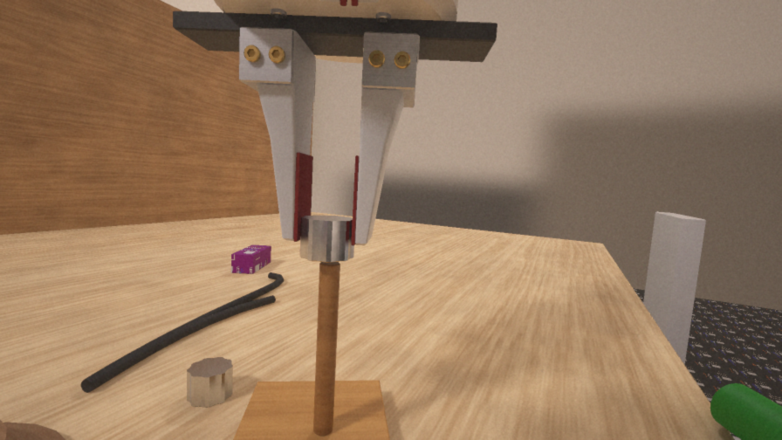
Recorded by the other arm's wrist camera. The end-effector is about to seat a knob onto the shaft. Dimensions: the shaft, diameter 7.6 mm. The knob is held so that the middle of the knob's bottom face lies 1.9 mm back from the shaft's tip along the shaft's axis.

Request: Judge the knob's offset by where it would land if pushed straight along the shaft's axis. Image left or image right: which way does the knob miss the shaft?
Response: Image left
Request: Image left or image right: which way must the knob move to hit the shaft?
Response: Image right
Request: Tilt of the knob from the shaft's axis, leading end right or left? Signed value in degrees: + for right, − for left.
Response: 0
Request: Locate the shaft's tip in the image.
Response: (330, 262)
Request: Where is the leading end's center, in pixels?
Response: (327, 256)
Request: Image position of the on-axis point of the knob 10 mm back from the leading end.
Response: (328, 230)
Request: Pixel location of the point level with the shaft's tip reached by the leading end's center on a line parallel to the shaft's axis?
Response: (326, 261)
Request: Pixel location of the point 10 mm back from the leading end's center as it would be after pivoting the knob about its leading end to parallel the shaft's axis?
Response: (328, 230)
